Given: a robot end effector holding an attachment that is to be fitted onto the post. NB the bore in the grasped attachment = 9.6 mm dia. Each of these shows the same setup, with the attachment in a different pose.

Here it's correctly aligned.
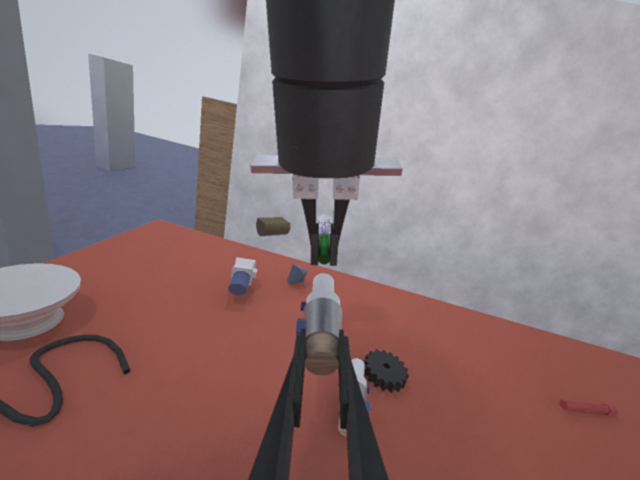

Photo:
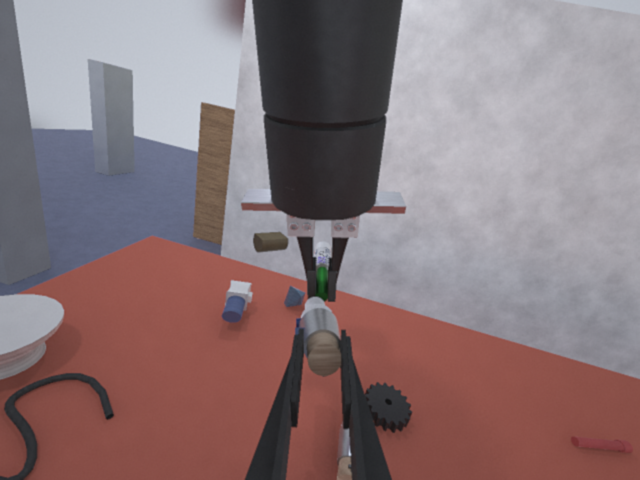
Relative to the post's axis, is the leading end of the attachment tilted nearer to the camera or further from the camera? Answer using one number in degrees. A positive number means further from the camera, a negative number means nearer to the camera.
18

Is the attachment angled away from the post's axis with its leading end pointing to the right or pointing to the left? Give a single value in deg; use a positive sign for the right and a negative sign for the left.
-6

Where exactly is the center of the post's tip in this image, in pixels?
[321, 297]

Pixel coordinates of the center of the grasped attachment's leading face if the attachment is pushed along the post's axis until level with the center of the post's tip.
[315, 299]

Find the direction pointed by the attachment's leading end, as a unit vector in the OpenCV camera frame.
[-0.09, -0.15, 0.98]

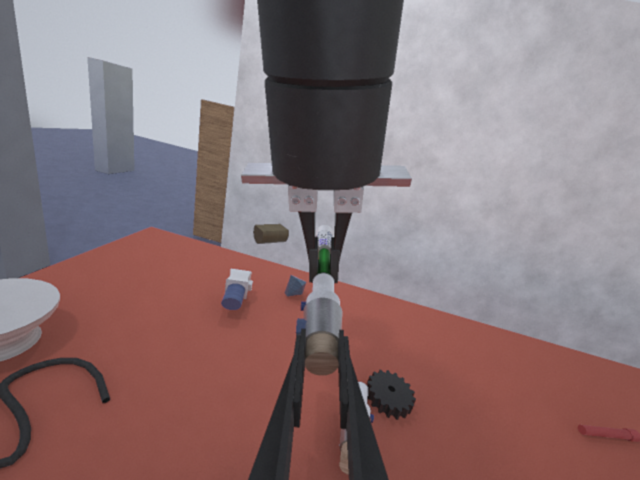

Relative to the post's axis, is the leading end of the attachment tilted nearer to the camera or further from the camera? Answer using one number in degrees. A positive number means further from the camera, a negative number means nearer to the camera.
0

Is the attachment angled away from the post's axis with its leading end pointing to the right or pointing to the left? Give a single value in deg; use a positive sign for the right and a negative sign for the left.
0

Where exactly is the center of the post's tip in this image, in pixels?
[323, 277]

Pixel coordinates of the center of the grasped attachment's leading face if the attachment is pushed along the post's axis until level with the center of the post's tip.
[323, 277]

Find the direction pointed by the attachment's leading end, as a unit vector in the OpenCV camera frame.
[0.02, -0.46, 0.89]

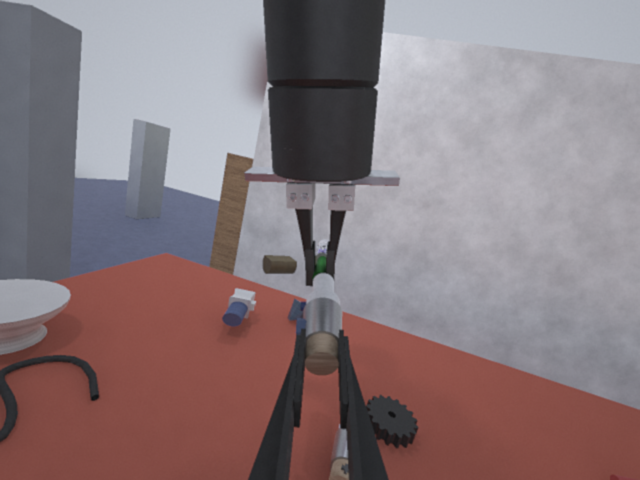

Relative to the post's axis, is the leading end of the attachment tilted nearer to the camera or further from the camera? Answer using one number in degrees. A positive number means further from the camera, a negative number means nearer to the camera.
-10

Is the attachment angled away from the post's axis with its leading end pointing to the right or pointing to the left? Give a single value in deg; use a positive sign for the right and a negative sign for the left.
-5

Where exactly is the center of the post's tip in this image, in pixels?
[318, 278]

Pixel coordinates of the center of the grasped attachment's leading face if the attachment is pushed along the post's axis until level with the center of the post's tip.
[324, 276]

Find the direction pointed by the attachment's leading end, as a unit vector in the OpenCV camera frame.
[0.02, -0.46, 0.89]

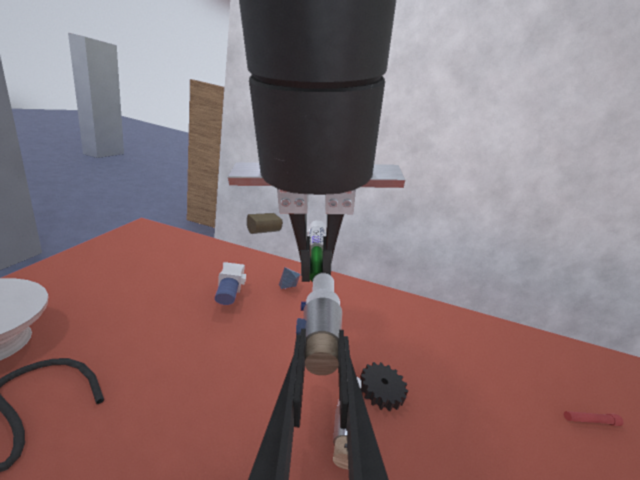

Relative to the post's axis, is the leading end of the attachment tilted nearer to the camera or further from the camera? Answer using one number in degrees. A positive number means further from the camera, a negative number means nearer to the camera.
3

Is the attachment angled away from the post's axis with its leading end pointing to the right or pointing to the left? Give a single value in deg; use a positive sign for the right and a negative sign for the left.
1

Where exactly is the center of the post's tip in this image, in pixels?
[315, 277]

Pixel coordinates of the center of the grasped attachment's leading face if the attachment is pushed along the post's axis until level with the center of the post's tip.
[323, 278]

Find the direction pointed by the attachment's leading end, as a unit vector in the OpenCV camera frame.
[0.02, -0.46, 0.89]

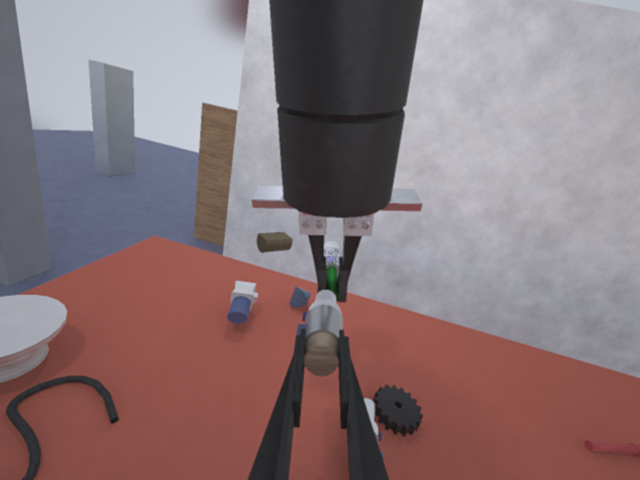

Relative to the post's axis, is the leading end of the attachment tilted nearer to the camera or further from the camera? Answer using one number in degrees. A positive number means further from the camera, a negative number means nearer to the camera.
13

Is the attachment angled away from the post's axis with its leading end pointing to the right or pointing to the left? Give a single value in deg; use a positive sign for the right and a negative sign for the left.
1

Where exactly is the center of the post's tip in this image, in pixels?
[332, 297]

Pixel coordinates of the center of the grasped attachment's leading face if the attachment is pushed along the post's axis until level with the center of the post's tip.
[325, 297]

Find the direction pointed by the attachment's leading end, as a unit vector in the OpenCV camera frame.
[0.05, -0.24, 0.97]

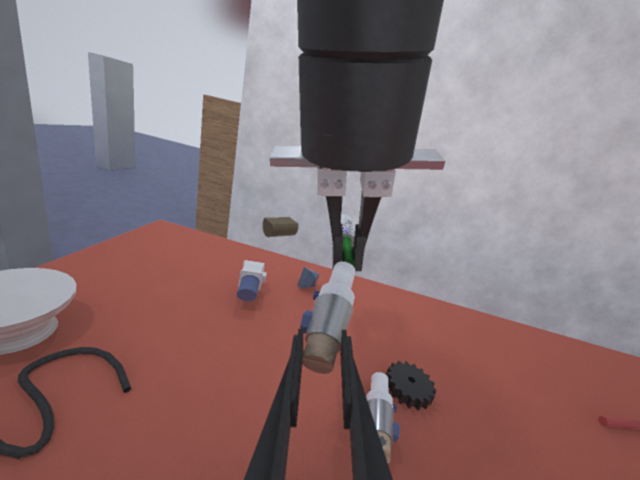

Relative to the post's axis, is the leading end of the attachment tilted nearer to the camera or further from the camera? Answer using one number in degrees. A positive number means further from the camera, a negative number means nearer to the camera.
-10

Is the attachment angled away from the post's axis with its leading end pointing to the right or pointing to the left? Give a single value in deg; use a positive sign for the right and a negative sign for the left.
15

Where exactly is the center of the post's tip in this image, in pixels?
[348, 264]

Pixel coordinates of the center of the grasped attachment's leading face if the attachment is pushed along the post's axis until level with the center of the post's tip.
[343, 262]

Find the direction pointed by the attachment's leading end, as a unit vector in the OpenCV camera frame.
[0.26, -0.61, 0.75]
